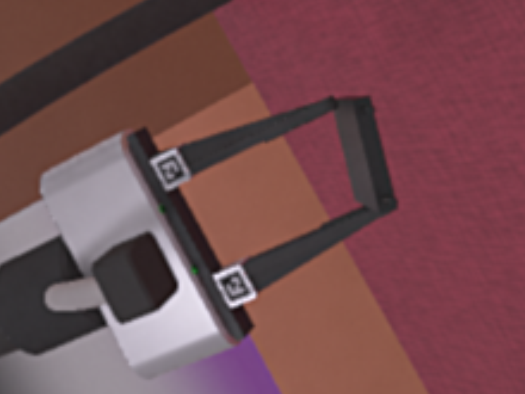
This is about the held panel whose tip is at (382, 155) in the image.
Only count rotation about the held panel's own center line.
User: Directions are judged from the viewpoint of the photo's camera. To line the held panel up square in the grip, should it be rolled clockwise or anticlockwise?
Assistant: Anticlockwise

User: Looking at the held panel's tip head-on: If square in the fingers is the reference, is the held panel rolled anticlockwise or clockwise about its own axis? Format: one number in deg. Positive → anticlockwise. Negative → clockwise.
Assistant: -16.8

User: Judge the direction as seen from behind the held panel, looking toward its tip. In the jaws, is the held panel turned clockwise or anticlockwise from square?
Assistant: Anticlockwise
